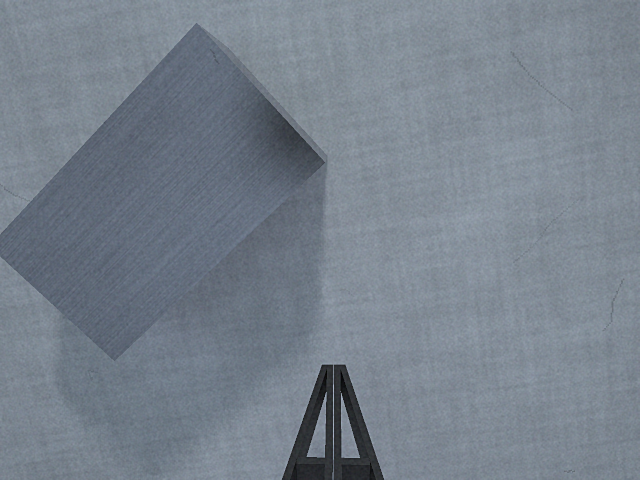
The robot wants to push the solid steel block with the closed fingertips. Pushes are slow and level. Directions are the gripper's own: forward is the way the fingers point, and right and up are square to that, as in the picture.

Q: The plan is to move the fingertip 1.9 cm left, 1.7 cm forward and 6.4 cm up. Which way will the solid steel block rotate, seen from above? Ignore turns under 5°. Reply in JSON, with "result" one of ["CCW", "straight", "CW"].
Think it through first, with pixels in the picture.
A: The push goes from (333, 375) to (250, 100).
In the picture, it goes mostly up.
The center of mass is at (174, 196). Projected to the push's height, it's at (168, 199).
The push's line passes right of the center of mass.
Pushing up, right of the center of mass, turns it counterclockwise.
Answer: {"result": "CCW"}

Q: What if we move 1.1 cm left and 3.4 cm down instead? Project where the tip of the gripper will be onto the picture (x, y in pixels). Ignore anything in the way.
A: (296, 464)

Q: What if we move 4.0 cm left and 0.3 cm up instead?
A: (175, 364)
